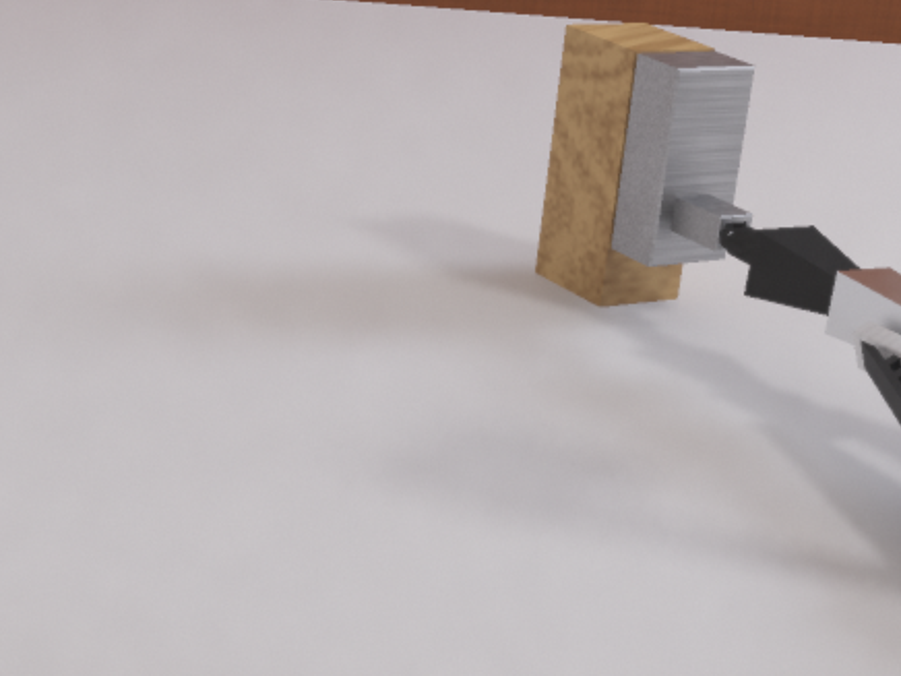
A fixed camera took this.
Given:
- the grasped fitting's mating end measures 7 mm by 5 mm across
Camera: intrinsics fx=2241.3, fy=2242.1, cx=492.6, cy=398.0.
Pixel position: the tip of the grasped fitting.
[729, 235]
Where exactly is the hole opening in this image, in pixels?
[734, 233]
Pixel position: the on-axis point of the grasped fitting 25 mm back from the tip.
[790, 266]
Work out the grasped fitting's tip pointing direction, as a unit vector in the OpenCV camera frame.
[-0.55, -0.37, 0.75]
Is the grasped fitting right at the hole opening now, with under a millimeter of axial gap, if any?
Yes
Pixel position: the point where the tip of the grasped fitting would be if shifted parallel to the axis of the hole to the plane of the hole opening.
[729, 235]
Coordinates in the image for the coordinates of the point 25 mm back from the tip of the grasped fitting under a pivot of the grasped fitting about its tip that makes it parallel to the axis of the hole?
[791, 263]
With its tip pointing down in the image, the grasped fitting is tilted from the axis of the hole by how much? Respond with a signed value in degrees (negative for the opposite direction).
-1
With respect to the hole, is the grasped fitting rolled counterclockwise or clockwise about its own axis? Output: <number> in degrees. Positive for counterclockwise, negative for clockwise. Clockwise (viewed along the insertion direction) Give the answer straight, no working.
-1
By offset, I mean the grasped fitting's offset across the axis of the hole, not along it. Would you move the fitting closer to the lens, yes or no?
No
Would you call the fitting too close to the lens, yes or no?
Yes
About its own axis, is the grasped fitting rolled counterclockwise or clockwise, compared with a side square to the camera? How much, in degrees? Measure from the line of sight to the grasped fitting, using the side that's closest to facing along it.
23 deg counterclockwise
